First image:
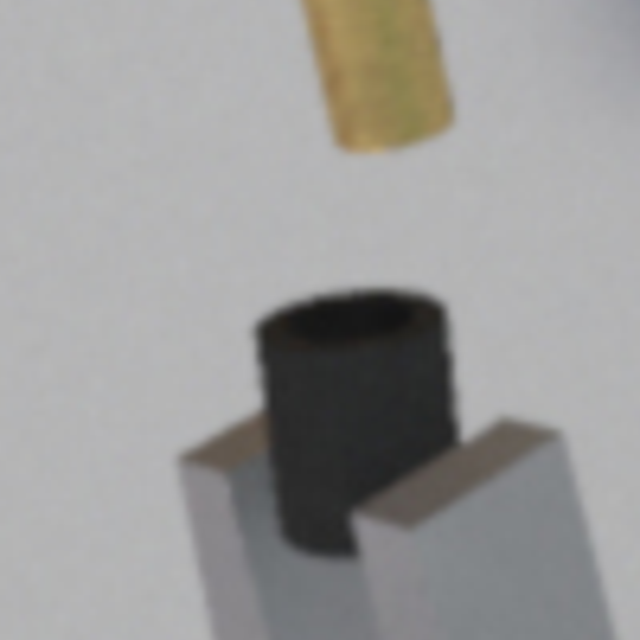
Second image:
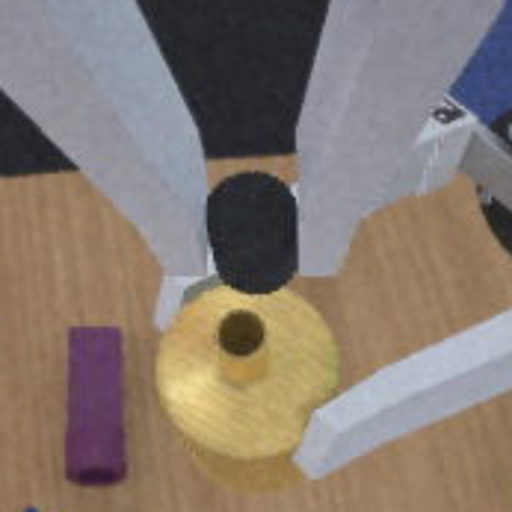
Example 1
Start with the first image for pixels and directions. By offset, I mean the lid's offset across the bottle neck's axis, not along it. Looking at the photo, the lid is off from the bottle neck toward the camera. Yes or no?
Yes
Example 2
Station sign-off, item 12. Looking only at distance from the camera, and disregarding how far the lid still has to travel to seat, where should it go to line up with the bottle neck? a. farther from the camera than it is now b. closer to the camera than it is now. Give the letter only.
a
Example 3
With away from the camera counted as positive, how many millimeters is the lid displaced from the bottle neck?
-9.9 mm
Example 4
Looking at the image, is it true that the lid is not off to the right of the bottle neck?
Yes
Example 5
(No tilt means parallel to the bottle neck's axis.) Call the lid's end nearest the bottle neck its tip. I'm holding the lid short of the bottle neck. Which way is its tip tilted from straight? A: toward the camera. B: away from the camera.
B
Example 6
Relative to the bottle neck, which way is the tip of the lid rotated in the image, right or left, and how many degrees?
Right, 6 degrees
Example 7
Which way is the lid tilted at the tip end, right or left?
Right
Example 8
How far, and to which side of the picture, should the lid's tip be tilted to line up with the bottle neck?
6° to the left
